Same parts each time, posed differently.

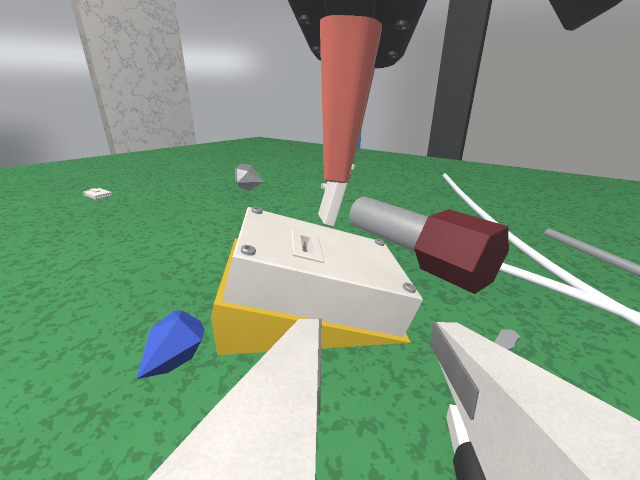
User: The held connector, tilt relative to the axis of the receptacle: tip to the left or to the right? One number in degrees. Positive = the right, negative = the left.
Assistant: 2
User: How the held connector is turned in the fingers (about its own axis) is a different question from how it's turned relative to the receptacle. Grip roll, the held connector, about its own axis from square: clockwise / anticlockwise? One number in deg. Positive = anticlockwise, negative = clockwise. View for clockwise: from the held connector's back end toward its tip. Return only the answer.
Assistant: 17
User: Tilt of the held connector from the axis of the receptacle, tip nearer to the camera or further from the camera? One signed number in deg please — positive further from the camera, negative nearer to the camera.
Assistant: -6
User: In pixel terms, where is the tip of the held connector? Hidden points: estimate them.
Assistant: (325, 220)
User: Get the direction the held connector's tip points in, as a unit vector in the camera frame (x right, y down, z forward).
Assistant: [-0.27, 0.92, 0.29]

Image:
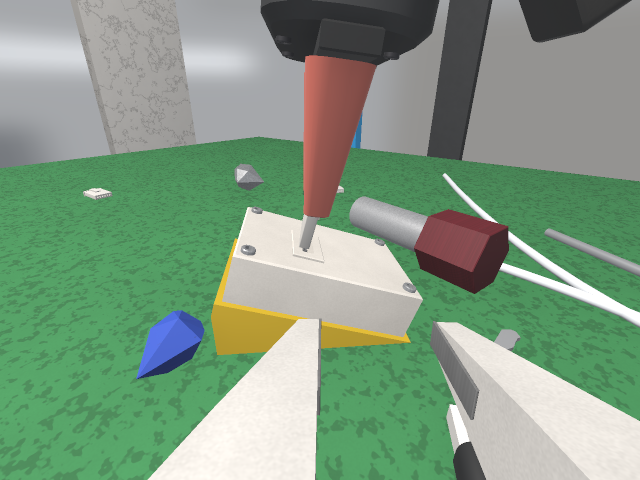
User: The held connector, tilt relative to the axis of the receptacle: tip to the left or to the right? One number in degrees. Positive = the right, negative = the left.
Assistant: 2
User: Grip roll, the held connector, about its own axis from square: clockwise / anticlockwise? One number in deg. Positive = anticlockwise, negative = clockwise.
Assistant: -1
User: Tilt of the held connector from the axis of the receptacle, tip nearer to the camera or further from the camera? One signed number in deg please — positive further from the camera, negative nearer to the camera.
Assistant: 20
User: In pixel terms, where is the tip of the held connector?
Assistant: (305, 235)
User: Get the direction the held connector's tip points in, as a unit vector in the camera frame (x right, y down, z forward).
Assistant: [-0.21, 0.71, 0.67]

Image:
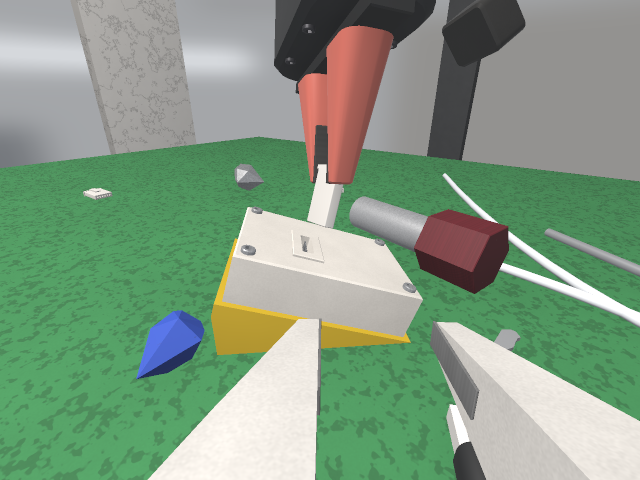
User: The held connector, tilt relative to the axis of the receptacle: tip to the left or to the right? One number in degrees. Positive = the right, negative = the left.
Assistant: 6
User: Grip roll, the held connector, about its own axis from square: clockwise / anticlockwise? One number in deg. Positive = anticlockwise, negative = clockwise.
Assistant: 12
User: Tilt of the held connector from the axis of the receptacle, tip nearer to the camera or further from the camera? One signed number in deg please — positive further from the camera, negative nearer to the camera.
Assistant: -15
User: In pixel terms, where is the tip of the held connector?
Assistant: (319, 224)
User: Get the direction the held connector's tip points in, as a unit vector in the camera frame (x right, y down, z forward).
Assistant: [-0.22, 0.97, 0.12]

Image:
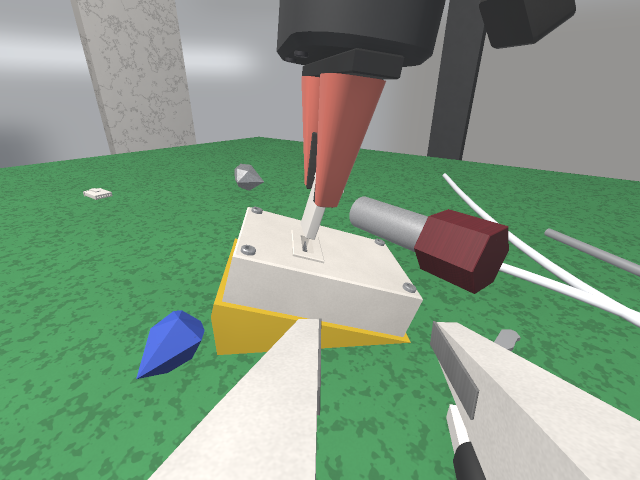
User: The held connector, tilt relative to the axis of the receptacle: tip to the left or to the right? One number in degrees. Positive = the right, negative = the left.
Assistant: 0
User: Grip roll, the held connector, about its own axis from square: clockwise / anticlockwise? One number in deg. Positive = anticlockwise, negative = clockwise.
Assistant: 0
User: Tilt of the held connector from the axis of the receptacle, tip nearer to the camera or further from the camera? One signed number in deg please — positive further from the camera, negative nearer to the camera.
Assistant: 0
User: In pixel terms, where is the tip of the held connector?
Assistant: (307, 231)
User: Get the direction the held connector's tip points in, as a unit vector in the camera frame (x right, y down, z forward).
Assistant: [-0.30, 0.88, 0.38]

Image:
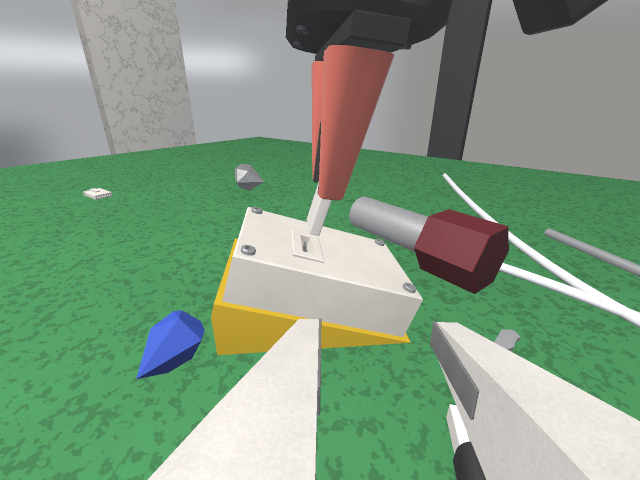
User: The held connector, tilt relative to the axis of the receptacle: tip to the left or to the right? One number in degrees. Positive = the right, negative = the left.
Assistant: 0
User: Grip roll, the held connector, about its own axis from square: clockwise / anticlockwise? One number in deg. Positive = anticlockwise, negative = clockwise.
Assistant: 0
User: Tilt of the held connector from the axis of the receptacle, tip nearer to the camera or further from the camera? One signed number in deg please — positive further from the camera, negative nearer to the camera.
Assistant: 0
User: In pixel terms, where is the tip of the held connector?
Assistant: (312, 227)
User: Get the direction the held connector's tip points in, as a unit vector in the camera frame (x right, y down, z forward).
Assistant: [-0.30, 0.88, 0.38]

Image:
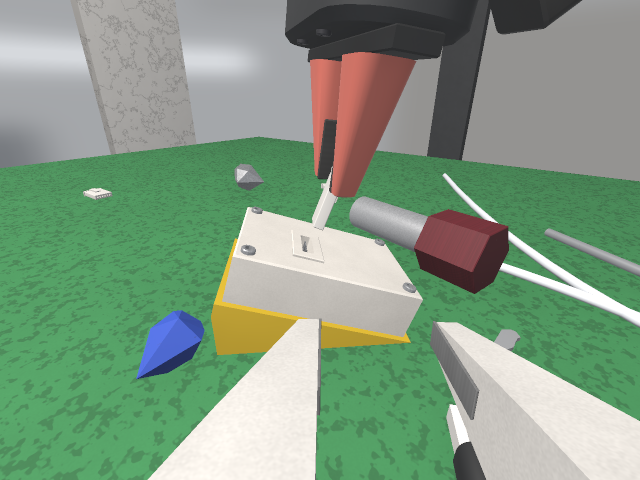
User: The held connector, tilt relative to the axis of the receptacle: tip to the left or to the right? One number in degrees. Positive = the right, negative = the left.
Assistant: -4
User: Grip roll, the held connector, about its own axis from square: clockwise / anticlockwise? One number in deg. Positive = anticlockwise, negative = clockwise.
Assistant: -15
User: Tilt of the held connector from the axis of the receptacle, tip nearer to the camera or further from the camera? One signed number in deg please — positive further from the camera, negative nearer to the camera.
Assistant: -7
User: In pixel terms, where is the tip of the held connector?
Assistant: (317, 224)
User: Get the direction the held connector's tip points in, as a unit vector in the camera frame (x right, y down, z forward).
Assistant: [-0.37, 0.89, 0.26]

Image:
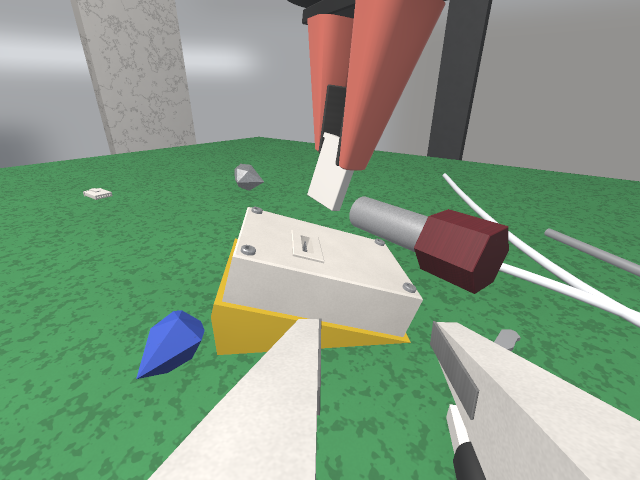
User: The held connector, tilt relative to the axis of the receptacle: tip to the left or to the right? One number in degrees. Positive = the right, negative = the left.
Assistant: 0
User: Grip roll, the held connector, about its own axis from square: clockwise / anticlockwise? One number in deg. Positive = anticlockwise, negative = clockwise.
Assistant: 20
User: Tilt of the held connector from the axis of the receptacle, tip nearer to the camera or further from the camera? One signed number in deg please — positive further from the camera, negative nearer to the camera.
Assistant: 0
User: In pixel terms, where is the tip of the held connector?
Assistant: (322, 202)
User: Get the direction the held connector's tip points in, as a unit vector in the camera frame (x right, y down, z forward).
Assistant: [-0.30, 0.88, 0.38]
